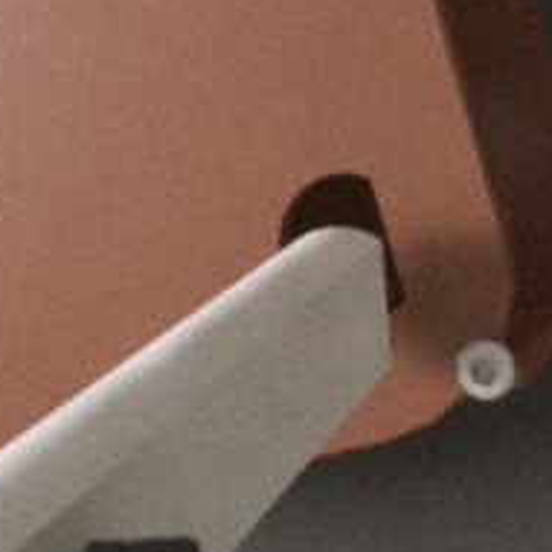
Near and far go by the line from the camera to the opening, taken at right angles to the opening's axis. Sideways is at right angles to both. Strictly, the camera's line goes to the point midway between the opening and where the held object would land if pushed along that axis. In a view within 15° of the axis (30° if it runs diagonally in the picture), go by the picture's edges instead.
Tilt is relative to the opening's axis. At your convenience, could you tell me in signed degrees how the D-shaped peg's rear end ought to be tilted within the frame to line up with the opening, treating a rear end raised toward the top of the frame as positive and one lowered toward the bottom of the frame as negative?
+3°
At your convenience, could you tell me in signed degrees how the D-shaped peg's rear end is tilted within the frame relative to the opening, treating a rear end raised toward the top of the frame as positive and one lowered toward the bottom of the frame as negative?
-3°
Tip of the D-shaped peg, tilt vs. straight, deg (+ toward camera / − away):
-4°
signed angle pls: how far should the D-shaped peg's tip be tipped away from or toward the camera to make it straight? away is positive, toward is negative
-4°
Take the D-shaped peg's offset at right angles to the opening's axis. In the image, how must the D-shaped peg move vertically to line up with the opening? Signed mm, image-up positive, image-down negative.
+4.4 mm
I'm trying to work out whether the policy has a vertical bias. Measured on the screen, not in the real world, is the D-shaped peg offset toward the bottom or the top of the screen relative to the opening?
Bottom
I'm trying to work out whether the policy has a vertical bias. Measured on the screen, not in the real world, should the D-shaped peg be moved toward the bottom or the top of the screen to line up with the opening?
Top
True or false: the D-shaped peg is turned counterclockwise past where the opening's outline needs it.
False
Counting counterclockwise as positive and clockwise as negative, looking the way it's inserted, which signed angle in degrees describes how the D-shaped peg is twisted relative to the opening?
-13°
